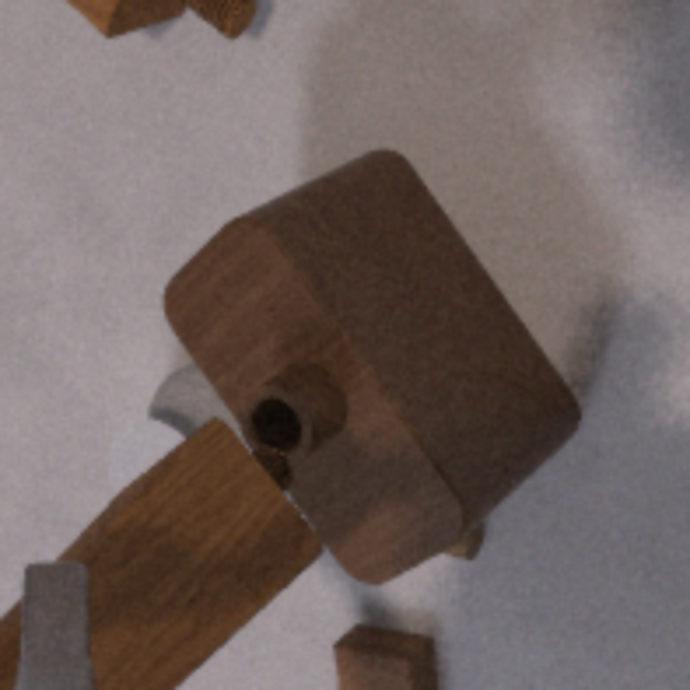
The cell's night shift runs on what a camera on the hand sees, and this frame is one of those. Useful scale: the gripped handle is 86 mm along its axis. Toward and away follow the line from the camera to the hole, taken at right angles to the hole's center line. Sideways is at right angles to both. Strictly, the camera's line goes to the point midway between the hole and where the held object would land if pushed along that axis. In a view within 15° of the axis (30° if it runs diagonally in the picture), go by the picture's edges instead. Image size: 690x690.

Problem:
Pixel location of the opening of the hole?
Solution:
(274, 426)
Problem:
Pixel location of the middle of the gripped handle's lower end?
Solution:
(271, 469)
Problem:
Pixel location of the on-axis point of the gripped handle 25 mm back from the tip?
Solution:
(195, 544)
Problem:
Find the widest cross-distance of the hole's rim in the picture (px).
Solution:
57
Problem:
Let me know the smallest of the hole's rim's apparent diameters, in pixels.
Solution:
45
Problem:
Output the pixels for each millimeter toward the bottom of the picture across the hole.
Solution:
6.2
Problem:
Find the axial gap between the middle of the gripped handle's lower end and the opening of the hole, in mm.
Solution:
11
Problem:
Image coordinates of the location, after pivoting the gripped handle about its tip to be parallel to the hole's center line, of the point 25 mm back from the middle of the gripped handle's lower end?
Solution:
(176, 537)
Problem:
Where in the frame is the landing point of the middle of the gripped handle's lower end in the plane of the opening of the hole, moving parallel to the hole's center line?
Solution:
(308, 442)
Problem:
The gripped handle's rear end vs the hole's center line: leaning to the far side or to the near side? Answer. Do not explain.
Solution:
Near side
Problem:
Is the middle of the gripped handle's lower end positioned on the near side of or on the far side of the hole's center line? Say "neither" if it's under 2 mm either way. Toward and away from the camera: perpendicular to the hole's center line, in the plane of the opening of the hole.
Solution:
Near side
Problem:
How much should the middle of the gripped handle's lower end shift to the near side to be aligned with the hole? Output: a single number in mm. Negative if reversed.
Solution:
-4
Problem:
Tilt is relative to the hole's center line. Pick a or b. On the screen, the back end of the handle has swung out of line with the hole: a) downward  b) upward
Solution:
a
